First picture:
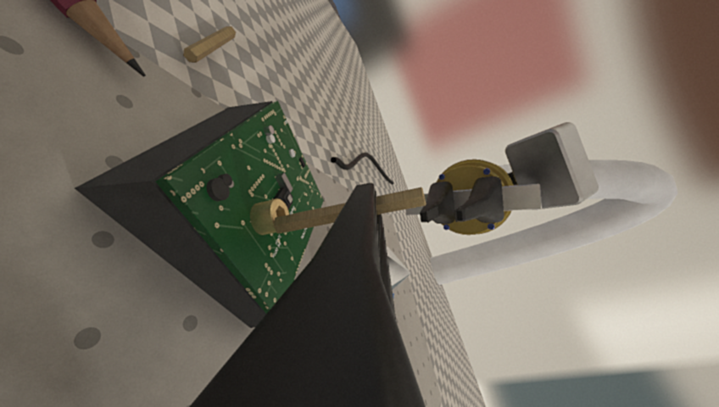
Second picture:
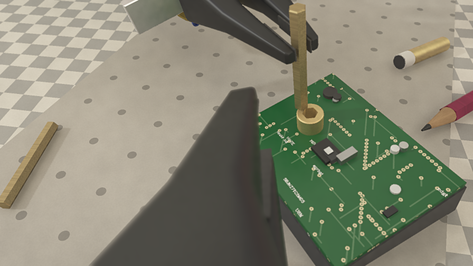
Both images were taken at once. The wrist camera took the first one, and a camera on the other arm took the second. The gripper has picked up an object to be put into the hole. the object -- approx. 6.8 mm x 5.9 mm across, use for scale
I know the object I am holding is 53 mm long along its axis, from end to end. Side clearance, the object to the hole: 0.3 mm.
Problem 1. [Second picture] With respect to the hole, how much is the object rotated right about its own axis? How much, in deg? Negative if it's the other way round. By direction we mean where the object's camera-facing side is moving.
23
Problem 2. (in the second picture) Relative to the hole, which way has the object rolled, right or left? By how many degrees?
right, 23 degrees
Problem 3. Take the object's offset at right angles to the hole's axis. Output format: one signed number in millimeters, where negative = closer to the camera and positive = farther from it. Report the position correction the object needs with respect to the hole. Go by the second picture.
-4.3
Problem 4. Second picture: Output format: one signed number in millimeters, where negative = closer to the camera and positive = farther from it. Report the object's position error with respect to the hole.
4.3
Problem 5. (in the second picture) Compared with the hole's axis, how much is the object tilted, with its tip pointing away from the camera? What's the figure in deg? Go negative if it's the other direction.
0
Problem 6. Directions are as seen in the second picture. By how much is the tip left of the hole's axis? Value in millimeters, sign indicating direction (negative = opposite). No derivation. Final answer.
3.9
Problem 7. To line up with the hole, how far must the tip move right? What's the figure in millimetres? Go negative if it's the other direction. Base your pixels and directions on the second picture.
3.9
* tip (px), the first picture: (278, 225)
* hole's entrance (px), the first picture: (281, 214)
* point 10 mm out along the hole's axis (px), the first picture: (304, 209)
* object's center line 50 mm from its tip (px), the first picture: (414, 198)
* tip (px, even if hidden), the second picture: (301, 105)
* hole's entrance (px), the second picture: (310, 113)
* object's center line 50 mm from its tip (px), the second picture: (297, 15)
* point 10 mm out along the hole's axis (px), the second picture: (309, 98)
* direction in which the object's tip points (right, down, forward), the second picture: [0.17, 0.62, 0.77]
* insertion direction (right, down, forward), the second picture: [0.17, 0.62, 0.77]
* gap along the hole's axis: 0.5 mm
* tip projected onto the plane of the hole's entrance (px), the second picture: (301, 106)
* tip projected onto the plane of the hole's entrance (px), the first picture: (276, 225)
